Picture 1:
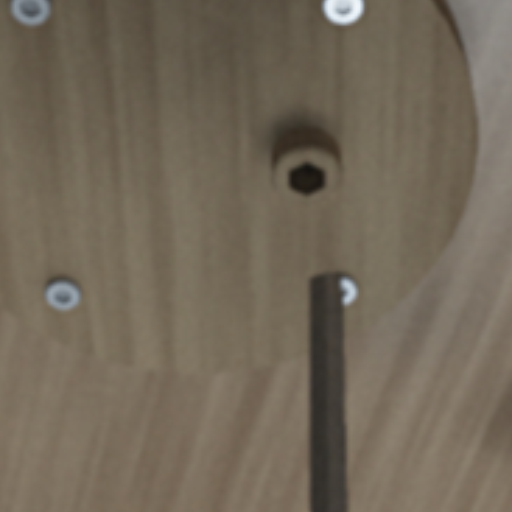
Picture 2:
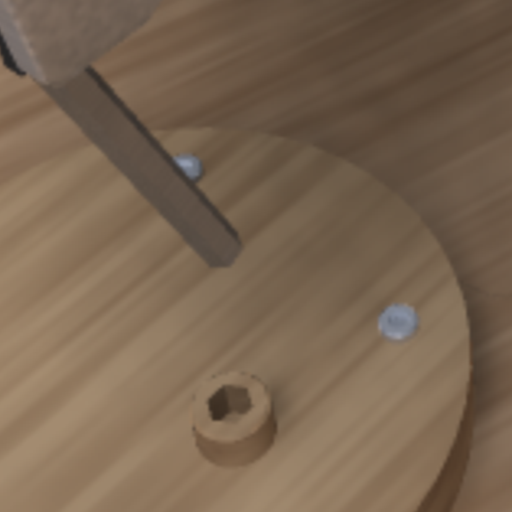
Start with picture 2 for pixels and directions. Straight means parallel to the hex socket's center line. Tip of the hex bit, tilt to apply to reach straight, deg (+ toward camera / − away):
10°

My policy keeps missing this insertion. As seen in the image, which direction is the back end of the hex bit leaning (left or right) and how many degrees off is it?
Left, 16 degrees

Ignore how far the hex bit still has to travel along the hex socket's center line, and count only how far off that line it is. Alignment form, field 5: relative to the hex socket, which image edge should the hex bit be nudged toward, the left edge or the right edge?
Left edge

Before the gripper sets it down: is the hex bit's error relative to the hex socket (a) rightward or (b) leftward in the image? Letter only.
a
